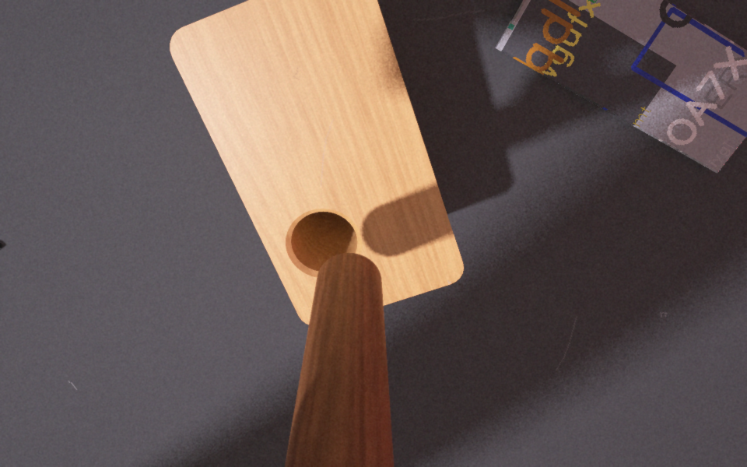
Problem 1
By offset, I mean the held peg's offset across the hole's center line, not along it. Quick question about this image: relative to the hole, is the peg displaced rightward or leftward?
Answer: It's displaced rightward.
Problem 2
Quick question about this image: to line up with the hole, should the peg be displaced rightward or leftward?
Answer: It should be displaced leftward.
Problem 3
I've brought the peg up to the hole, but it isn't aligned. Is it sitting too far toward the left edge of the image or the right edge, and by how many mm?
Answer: The right edge, 8 mm
